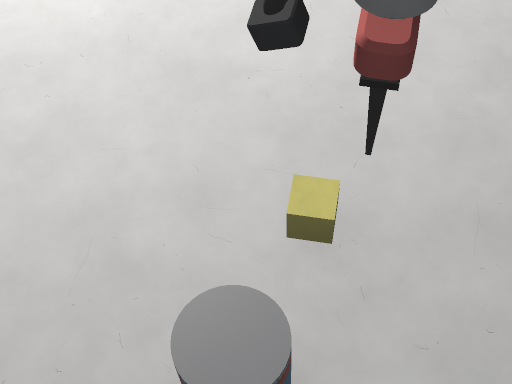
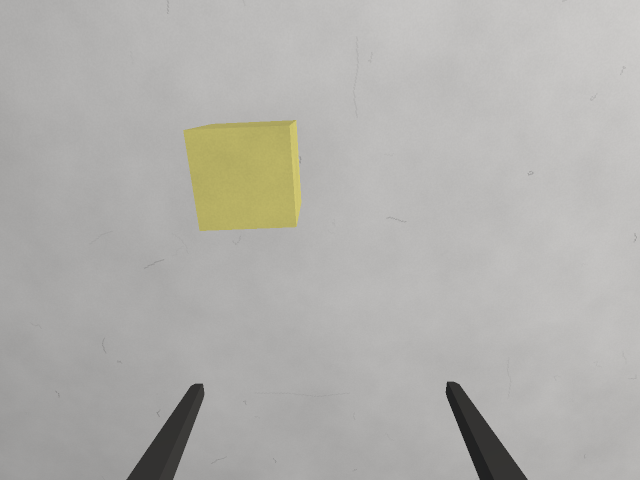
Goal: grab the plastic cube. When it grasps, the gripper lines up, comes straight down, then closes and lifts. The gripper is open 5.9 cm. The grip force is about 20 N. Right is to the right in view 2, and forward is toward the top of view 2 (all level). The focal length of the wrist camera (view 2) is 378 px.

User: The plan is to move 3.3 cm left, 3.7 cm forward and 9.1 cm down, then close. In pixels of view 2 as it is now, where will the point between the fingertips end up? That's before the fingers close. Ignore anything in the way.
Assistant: (246, 169)

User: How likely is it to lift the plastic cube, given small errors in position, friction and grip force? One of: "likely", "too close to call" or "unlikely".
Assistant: likely
